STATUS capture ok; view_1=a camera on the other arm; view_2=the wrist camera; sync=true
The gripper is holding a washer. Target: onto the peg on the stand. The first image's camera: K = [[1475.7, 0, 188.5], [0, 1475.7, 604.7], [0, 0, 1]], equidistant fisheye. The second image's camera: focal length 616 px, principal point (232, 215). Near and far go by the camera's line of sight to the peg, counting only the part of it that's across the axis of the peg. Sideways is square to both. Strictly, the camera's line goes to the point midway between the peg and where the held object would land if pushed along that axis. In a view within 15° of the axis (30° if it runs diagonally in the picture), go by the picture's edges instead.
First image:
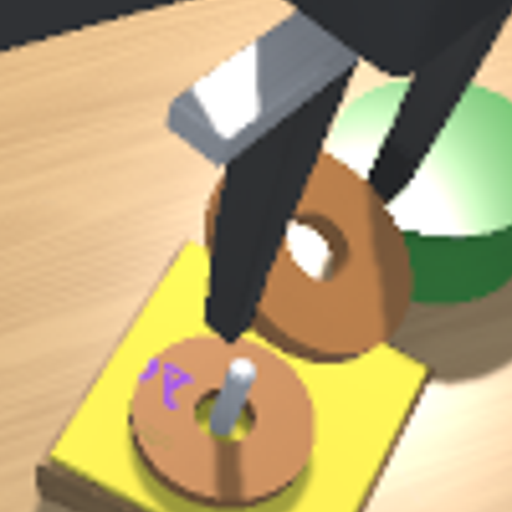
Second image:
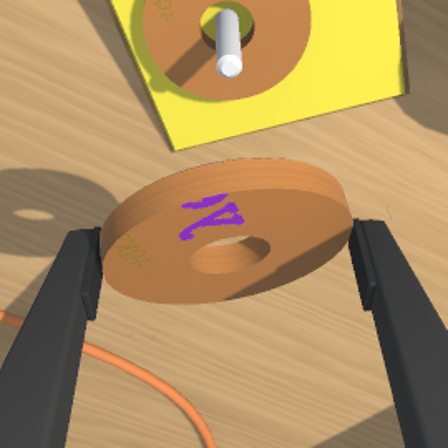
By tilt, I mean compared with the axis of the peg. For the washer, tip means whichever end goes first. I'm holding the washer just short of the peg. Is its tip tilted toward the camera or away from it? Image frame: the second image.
Toward the camera.
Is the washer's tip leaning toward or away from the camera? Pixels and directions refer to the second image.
It's leaning toward the camera.
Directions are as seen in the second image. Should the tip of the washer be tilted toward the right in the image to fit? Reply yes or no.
yes
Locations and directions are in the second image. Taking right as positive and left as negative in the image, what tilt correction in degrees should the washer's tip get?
9°
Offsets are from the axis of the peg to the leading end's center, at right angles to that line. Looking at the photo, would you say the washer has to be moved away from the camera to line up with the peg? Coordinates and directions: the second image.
No
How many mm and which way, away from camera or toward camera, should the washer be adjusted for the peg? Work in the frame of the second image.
3.7 mm toward the camera.
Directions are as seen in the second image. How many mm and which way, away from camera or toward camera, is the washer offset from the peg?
3.7 mm away from the camera.
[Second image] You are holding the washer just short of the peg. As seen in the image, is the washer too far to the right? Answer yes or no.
No
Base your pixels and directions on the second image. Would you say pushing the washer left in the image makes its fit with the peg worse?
Yes
